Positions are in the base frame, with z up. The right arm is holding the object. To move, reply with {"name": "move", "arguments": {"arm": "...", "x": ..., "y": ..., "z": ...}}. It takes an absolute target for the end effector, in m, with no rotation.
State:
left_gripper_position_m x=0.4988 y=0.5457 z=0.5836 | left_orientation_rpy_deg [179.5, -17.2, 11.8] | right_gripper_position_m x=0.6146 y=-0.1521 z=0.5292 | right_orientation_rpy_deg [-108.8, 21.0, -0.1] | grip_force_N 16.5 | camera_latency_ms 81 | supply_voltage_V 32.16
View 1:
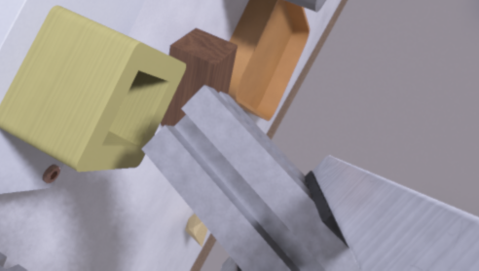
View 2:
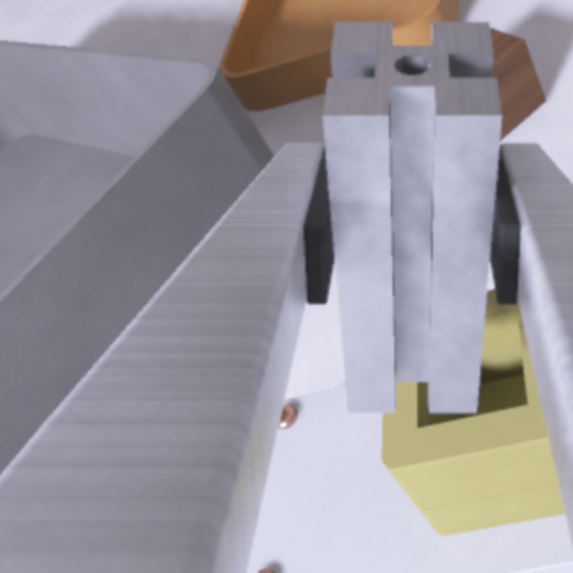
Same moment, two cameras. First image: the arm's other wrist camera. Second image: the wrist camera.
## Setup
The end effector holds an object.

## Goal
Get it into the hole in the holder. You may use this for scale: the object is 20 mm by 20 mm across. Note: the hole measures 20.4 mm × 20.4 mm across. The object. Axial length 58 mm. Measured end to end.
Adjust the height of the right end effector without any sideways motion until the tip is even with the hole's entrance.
{"name": "move", "arguments": {"arm": "right", "x": 0.6146, "y": -0.1521, "z": 0.5119}}
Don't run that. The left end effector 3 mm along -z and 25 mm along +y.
{"name": "move", "arguments": {"arm": "left", "x": 0.4988, "y": 0.5707, "z": 0.5806}}
